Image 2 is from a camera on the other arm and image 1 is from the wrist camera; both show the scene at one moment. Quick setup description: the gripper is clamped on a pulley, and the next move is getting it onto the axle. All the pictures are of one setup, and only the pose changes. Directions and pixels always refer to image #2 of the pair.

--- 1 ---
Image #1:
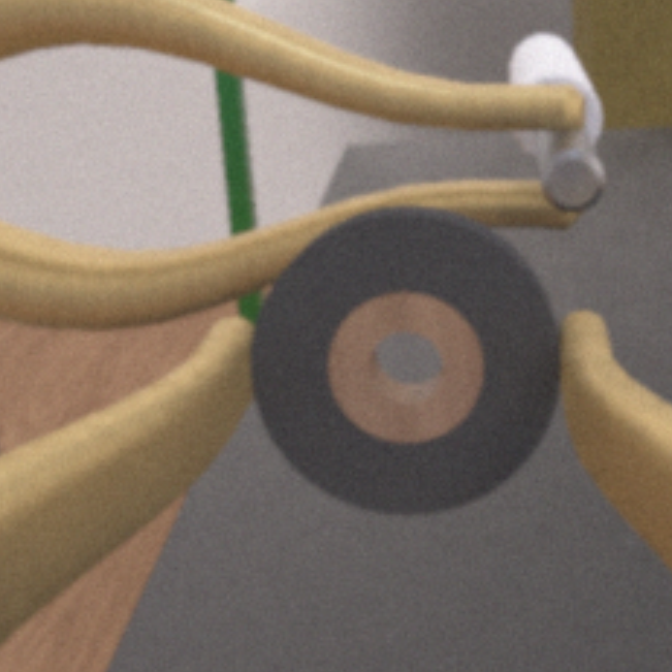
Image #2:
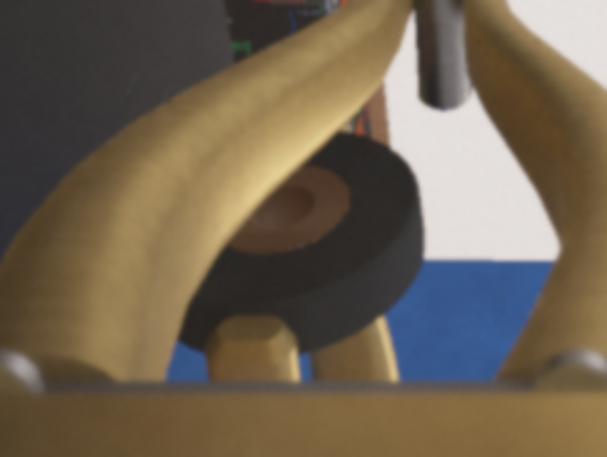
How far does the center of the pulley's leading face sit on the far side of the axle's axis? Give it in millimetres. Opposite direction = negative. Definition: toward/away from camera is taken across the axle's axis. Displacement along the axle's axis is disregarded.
-18.4
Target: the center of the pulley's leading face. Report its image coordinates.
[281, 206]

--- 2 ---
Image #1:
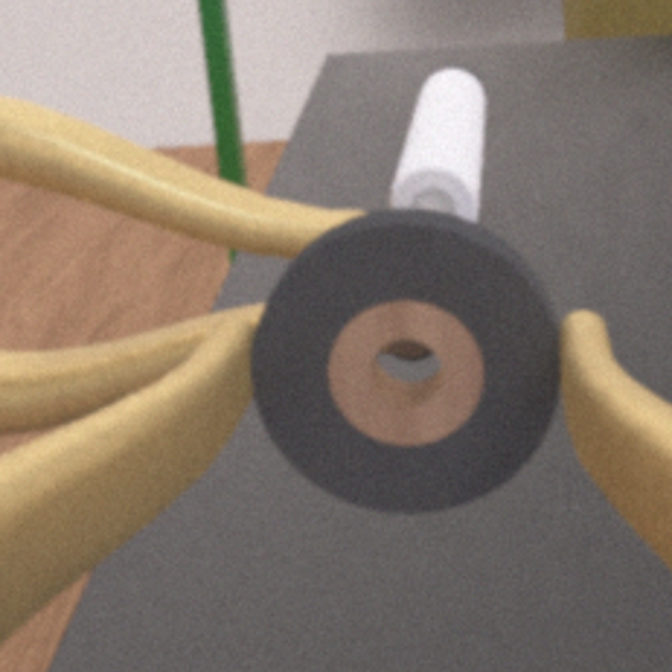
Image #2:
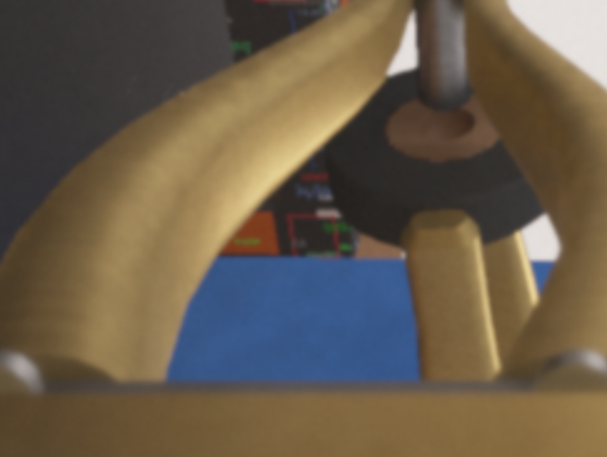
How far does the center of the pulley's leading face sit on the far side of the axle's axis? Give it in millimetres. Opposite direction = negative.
0.4
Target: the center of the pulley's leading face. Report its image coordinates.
[446, 123]

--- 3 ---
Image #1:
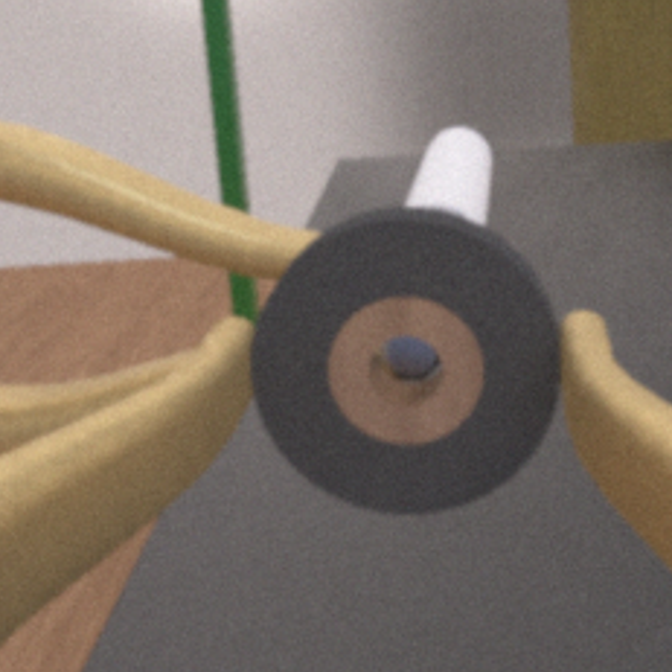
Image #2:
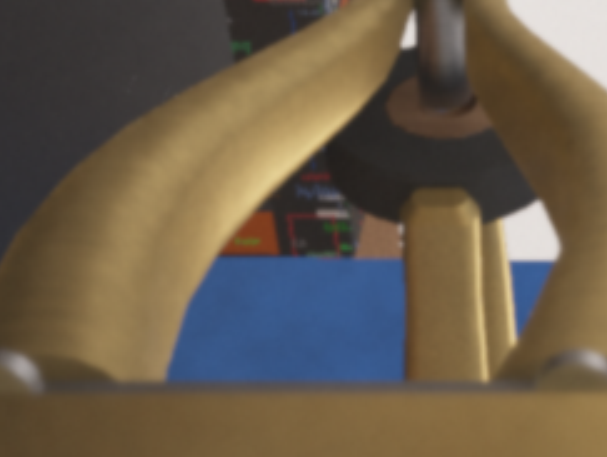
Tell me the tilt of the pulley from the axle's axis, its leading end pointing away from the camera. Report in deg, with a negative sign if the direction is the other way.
-0.4
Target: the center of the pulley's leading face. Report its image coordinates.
[447, 101]

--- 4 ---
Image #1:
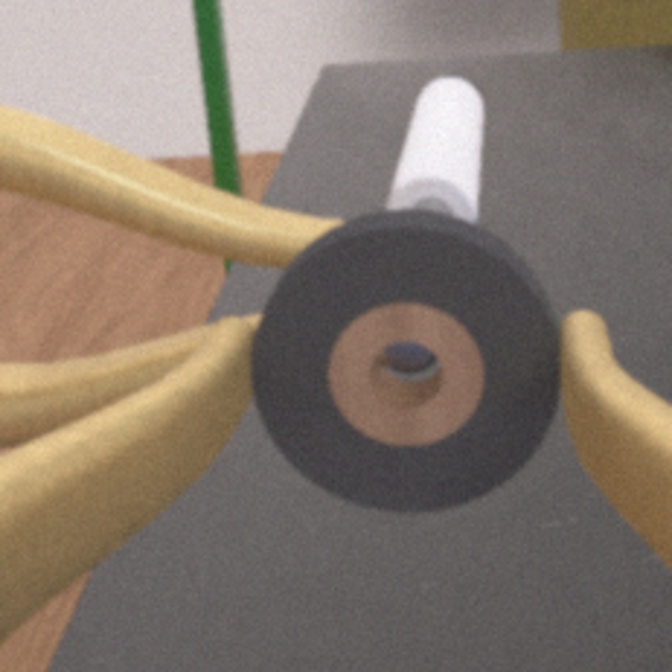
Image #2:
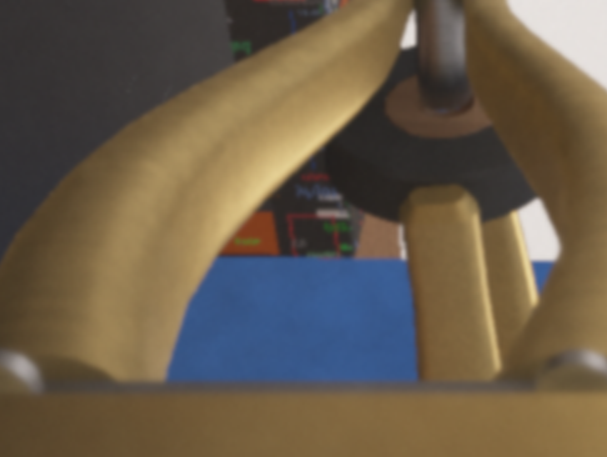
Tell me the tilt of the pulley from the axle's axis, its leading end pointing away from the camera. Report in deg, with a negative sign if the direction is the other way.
0.0
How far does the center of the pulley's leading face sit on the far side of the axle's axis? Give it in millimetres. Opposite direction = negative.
0.4
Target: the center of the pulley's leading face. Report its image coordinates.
[445, 101]

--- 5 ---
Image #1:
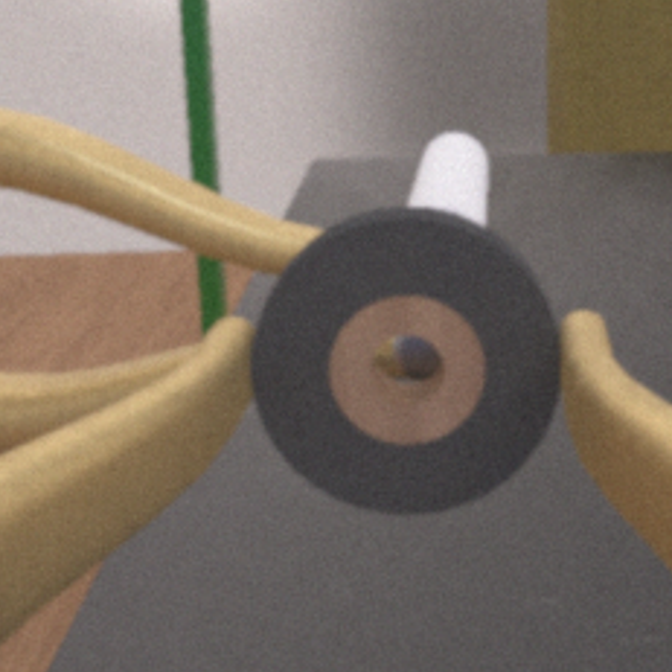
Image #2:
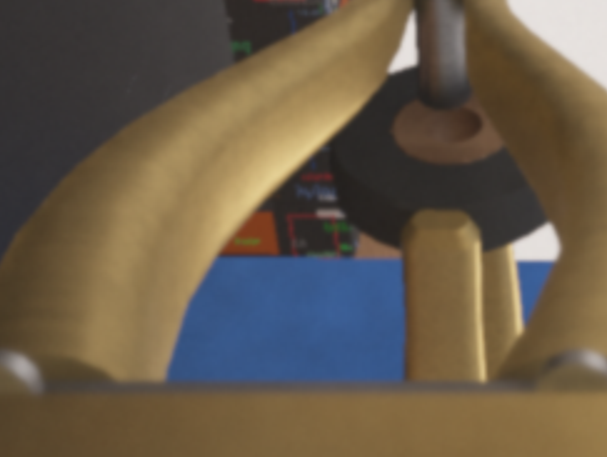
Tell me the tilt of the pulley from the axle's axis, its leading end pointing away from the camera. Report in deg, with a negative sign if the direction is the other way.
-2.2
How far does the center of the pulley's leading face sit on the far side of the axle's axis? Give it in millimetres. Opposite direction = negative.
-1.9
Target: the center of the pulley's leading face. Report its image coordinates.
[453, 124]

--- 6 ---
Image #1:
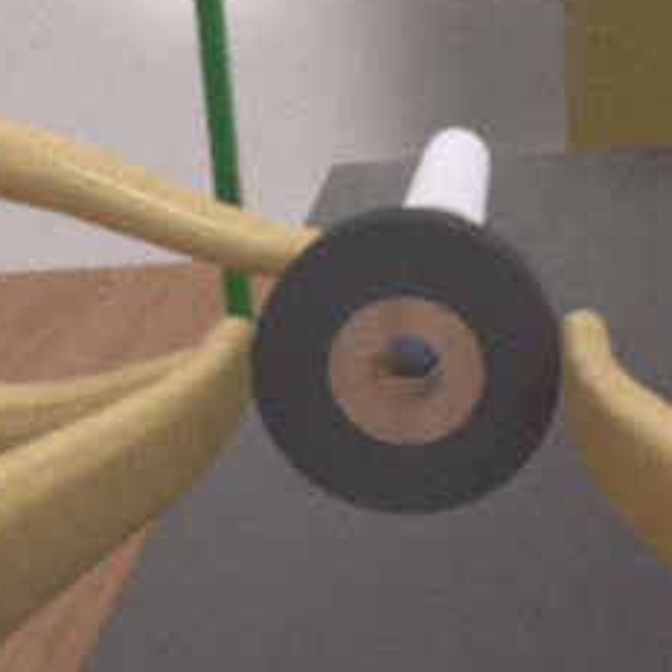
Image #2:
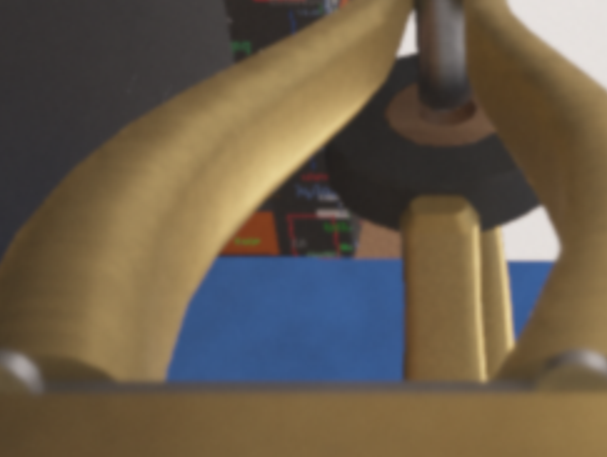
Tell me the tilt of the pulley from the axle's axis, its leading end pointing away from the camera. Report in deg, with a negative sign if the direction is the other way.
-0.1
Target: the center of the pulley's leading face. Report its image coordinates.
[447, 109]
